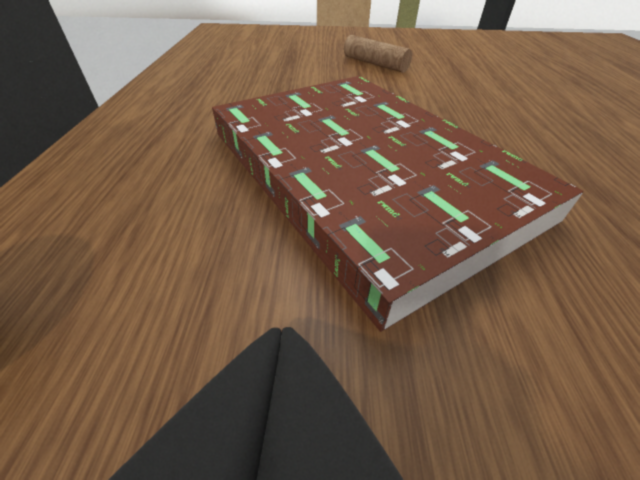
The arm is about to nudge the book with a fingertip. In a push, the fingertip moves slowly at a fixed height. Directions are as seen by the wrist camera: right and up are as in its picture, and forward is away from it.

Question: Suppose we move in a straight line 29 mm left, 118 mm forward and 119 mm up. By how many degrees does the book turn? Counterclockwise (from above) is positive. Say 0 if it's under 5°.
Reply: -12

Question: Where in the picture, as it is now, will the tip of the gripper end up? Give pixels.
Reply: [262, 137]

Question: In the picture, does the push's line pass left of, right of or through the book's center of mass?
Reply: Left of it

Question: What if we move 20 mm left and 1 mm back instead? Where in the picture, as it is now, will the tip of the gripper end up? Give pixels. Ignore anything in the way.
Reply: [230, 343]
